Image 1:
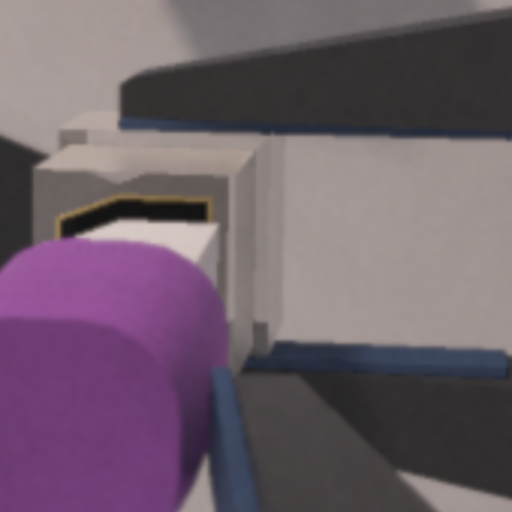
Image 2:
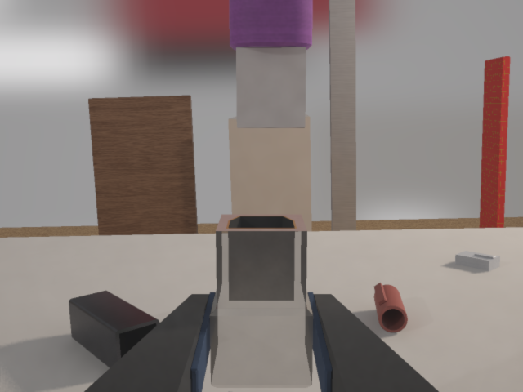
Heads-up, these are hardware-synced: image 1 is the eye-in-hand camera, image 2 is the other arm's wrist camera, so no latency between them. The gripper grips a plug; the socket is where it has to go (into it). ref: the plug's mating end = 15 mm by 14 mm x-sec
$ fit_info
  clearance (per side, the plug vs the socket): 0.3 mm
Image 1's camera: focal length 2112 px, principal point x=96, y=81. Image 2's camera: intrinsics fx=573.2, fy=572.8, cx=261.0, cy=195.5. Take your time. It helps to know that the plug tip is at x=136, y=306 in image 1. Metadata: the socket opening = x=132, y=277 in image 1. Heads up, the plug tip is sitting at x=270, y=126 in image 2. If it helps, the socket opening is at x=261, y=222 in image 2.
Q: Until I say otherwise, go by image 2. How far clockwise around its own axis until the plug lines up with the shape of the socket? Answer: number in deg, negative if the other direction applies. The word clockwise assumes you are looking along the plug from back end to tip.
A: -0.3

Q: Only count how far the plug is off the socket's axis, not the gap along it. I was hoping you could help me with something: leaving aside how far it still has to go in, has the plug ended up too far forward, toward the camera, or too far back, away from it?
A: forward

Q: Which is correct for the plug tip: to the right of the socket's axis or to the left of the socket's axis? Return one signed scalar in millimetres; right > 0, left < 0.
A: 2.2

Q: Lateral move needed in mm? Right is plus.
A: -2.2 mm

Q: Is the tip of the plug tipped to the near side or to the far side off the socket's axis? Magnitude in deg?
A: 1.2° to the far side
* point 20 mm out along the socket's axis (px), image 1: x=96, y=320
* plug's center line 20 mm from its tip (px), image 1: x=100, y=360
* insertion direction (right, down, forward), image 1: [0.18, -0.10, 0.98]
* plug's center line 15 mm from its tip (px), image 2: x=270, y=59
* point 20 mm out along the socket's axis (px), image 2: x=261, y=139
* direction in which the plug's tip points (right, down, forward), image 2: [0.00, 0.98, 0.18]
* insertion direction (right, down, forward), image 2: [0.00, 0.99, 0.16]
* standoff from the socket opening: 23.4 mm
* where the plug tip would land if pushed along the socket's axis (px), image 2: x=270, y=225
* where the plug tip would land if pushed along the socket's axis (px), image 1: x=174, y=257
